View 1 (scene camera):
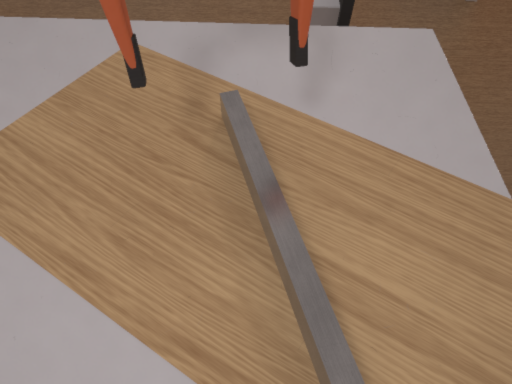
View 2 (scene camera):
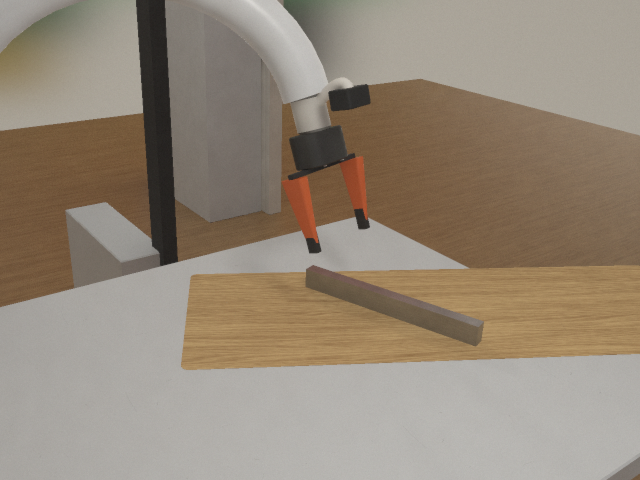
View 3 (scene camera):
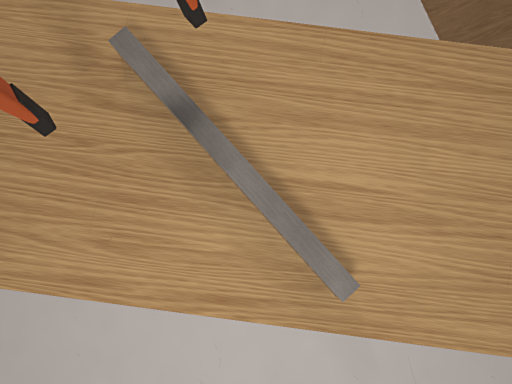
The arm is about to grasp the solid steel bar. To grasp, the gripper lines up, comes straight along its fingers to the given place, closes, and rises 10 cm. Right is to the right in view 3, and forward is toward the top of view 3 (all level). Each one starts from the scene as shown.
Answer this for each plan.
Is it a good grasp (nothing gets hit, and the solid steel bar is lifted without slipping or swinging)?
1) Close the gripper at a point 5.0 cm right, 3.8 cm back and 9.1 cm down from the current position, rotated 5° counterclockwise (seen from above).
No.
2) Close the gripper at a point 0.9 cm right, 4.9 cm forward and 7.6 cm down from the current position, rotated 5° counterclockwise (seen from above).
No.
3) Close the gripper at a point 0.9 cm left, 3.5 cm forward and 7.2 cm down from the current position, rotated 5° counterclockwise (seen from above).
No.
